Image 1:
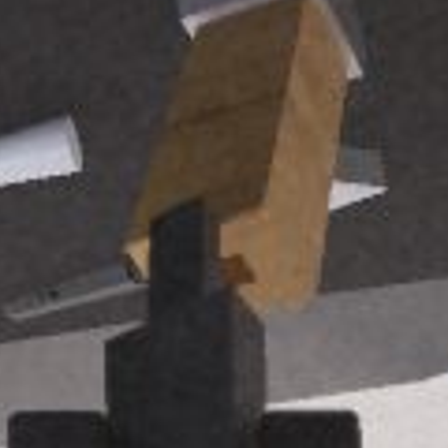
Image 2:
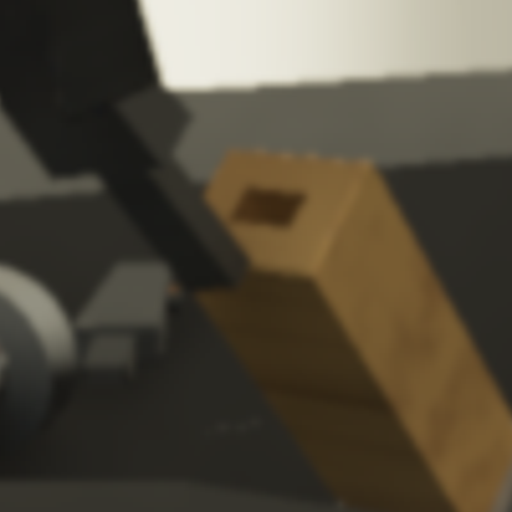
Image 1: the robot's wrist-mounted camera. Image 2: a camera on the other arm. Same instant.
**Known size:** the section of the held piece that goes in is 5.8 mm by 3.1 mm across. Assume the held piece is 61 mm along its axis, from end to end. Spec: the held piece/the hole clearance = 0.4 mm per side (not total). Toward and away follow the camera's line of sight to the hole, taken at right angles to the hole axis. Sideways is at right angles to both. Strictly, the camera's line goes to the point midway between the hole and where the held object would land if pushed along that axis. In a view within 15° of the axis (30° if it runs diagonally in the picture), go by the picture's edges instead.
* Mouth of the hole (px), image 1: [219, 275]
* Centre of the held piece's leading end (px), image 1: [184, 216]
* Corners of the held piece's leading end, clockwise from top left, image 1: [149, 218], [201, 193], [218, 215], [166, 239]
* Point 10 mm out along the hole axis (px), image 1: [203, 346]
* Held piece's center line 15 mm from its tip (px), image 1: [184, 326]
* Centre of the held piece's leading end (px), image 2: [220, 277]
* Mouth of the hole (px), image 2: [267, 207]
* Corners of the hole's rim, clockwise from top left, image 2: [246, 186], [308, 193], [290, 228], [227, 221]
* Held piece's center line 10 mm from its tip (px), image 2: [159, 198]
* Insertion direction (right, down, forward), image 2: [0.41, 0.58, 0.71]
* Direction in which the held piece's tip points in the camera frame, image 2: [0.51, 0.64, 0.57]
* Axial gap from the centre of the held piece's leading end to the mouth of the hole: 1 mm
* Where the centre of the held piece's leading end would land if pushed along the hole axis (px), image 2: [223, 282]
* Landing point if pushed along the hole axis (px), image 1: [185, 212]

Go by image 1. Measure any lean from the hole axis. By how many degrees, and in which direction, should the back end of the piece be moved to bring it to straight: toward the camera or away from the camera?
3.1°, away from the camera

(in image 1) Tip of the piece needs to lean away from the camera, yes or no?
No

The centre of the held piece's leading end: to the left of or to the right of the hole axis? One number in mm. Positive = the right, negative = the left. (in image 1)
-5

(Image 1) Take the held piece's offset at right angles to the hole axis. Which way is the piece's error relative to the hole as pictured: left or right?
Left

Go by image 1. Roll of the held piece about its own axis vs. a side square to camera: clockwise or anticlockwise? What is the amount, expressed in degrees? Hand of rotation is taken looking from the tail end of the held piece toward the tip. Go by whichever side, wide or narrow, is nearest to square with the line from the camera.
Anticlockwise, 31.4°

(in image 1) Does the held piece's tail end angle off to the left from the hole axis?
No

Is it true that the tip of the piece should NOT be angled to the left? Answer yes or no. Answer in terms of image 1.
yes

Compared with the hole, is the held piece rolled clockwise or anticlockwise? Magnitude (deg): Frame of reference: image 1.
Anticlockwise, 4.3°

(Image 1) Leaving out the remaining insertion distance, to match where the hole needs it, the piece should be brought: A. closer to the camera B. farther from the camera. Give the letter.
B
